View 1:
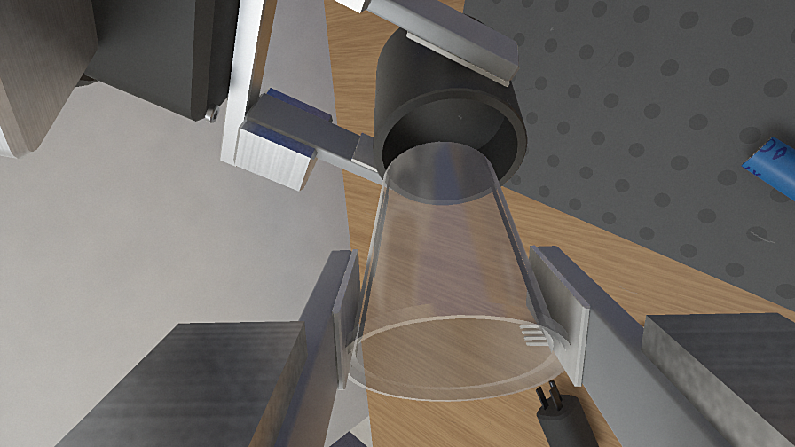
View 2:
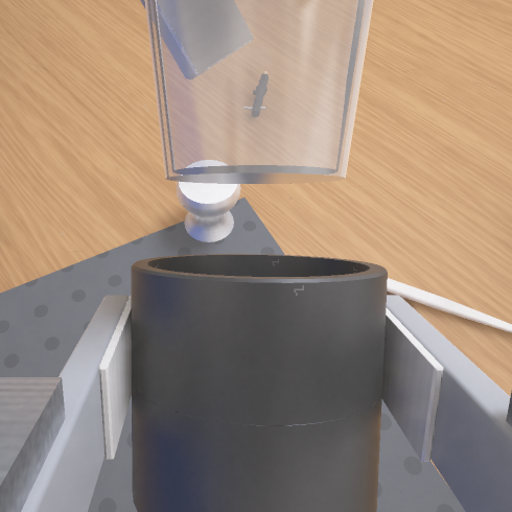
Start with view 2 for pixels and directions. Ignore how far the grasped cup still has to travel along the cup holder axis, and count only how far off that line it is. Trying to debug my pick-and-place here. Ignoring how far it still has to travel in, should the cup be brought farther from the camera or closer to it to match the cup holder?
Farther
